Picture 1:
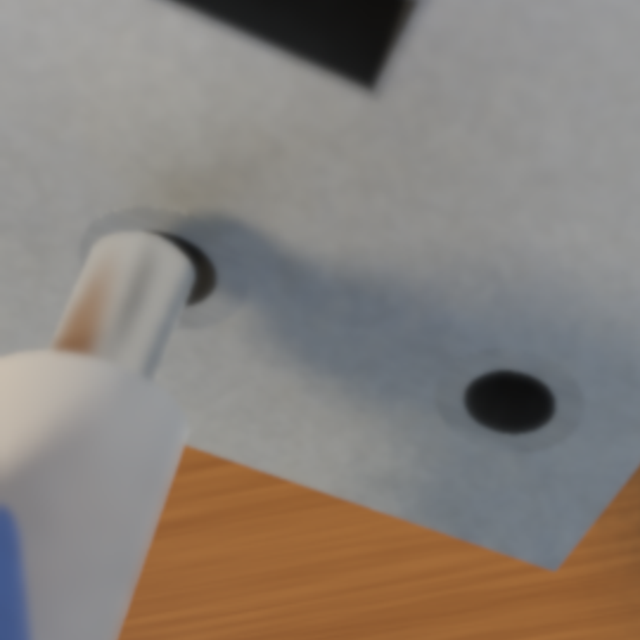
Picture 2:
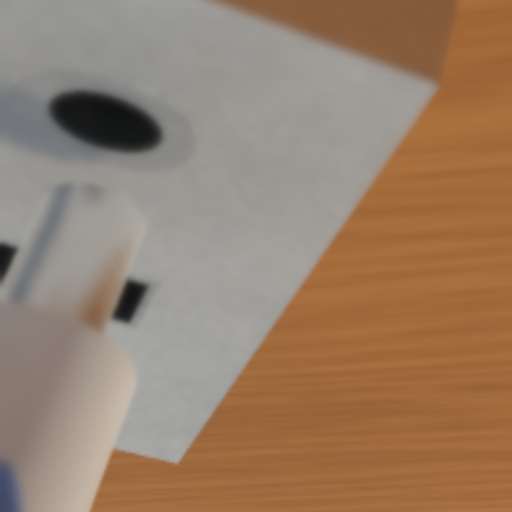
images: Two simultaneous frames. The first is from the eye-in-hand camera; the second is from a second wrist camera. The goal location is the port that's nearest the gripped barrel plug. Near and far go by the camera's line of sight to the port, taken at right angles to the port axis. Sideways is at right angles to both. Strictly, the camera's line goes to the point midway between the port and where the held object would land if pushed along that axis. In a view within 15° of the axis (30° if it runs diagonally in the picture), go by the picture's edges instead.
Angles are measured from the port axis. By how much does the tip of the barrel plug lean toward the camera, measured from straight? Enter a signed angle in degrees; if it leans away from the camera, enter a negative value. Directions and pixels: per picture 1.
8.8°
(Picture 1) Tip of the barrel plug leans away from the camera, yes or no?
No
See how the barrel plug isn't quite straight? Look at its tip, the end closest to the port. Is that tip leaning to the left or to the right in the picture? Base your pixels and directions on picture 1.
Left
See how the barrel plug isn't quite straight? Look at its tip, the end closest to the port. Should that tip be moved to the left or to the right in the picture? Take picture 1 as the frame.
Right
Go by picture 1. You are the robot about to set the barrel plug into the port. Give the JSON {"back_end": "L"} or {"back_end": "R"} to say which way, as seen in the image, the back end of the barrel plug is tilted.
{"back_end": "R"}
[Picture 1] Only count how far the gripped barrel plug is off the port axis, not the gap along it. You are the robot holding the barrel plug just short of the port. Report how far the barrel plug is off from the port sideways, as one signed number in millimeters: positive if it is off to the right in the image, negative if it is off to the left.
-1.2 mm
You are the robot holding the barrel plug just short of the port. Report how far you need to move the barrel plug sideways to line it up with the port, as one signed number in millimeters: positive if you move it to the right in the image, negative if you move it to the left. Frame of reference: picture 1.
+1.2 mm
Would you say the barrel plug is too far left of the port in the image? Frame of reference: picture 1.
Yes
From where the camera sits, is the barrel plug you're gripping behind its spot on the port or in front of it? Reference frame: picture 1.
In front
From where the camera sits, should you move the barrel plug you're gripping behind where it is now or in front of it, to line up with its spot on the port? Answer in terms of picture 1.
Behind
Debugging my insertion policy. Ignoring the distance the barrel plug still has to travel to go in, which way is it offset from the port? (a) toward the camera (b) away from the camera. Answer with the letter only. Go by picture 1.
a
